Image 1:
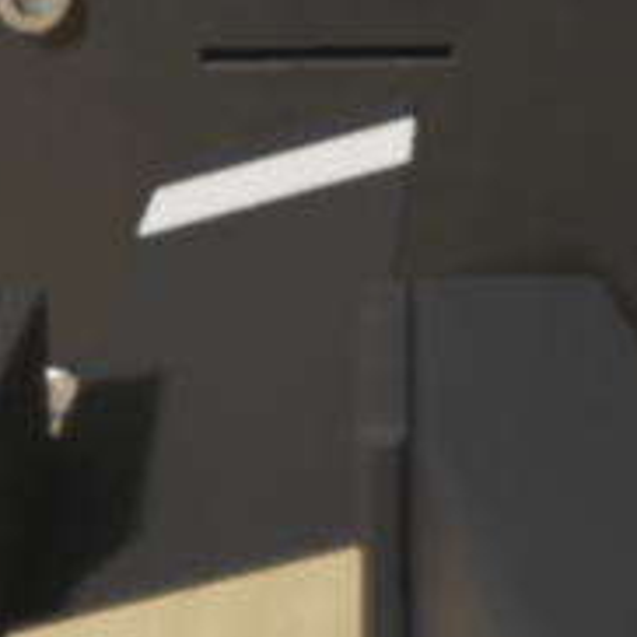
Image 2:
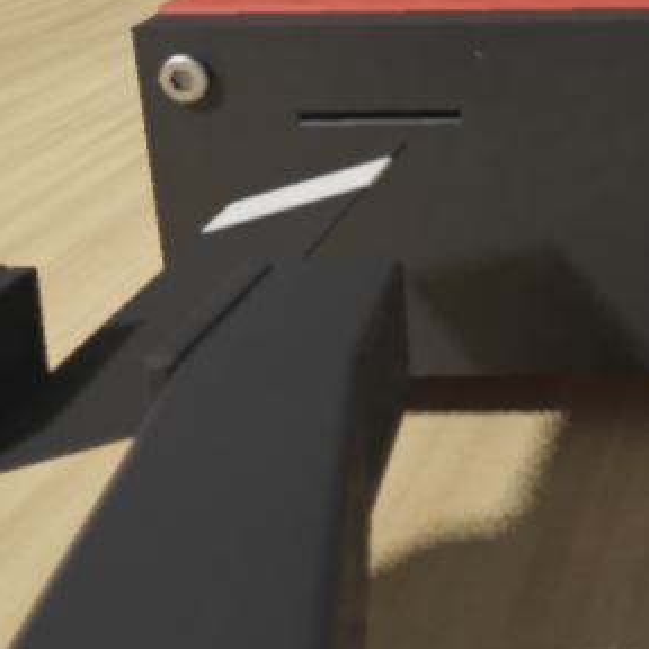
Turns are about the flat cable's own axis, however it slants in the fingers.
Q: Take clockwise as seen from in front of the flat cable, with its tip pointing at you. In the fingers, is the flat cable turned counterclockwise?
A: no
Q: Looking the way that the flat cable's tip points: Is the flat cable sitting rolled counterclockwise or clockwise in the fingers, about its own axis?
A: counterclockwise
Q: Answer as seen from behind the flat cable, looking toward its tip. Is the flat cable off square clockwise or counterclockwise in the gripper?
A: counterclockwise
